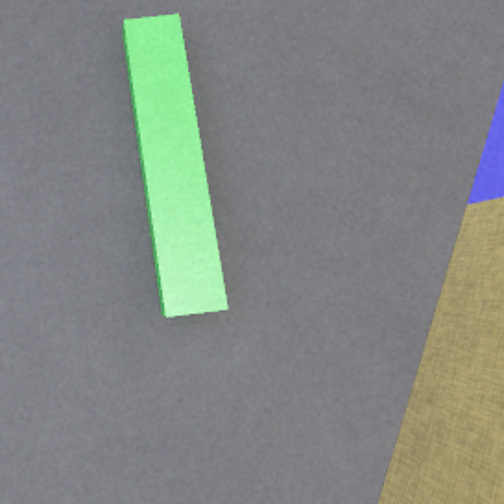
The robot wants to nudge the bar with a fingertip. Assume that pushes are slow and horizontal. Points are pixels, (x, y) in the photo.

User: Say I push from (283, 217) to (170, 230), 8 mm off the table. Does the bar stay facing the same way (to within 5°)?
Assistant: No.
